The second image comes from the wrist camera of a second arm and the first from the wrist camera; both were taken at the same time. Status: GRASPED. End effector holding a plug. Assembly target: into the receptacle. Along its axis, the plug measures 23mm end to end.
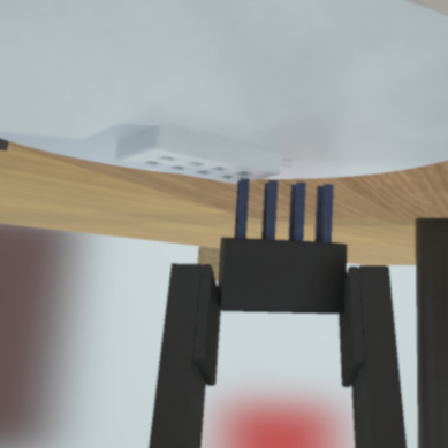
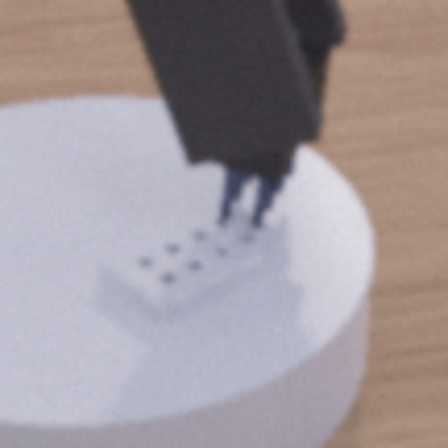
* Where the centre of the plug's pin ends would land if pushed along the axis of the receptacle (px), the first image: [284, 179]
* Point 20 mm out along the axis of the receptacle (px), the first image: [190, 287]
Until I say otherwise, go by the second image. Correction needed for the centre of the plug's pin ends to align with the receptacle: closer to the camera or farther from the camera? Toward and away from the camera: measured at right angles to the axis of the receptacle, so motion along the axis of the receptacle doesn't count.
Closer
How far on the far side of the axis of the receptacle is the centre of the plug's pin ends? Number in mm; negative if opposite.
+13.4
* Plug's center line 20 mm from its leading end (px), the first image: [279, 294]
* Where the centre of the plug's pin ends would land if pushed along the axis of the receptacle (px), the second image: [257, 198]
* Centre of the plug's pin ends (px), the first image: [284, 182]
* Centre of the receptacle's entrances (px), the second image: [197, 248]
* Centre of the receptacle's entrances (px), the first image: [200, 168]
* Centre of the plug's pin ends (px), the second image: [257, 195]
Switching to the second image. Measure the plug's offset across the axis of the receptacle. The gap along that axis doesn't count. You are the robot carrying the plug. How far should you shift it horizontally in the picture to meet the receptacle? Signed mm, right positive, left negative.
-9.0 mm
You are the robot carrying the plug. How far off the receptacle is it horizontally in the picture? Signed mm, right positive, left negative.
+9.0 mm
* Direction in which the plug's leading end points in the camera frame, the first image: [0.05, -0.99, 0.14]
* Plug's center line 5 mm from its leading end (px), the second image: [261, 168]
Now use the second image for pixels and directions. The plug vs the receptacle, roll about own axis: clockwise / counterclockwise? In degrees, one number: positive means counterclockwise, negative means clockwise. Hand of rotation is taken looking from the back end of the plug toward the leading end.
+29
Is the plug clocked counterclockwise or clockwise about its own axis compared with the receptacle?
Counterclockwise
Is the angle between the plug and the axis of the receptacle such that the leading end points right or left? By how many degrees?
Left, 6°
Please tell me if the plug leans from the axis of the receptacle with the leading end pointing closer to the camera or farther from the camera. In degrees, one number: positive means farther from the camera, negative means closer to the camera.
+1
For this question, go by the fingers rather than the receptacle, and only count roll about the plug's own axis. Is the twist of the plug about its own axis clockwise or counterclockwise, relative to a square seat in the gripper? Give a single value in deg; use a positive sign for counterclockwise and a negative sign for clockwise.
-10
